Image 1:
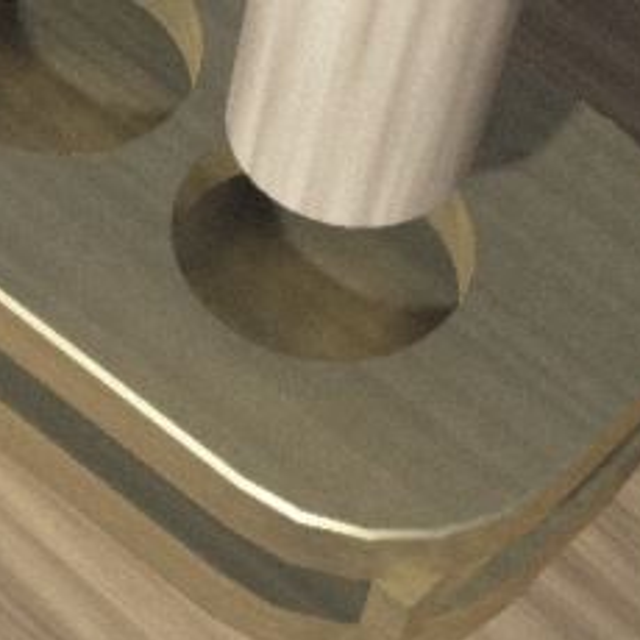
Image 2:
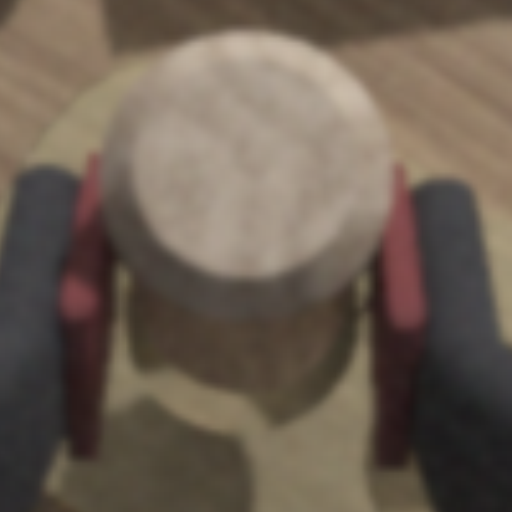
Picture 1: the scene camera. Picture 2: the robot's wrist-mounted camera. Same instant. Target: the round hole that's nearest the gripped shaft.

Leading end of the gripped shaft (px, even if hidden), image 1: [346, 144]
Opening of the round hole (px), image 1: [323, 235]
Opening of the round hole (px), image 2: [241, 312]
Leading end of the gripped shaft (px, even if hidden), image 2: [242, 295]
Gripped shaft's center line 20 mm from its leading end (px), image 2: [243, 250]
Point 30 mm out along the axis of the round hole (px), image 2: [243, 249]
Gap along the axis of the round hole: 9.7 mm
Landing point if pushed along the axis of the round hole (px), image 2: [241, 312]
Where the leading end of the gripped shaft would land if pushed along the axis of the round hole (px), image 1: [323, 235]
